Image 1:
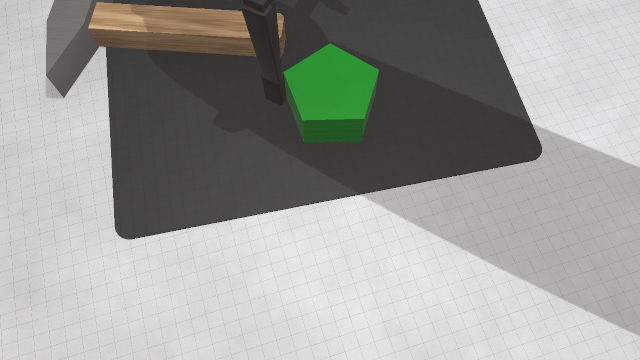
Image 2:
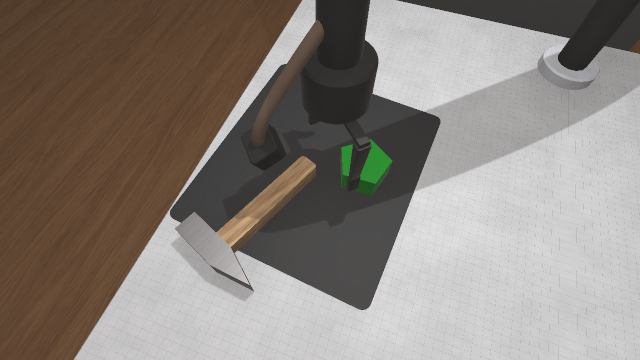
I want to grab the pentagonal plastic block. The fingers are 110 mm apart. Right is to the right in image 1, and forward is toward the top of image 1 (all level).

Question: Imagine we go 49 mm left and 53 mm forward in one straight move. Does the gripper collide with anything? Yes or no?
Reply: No
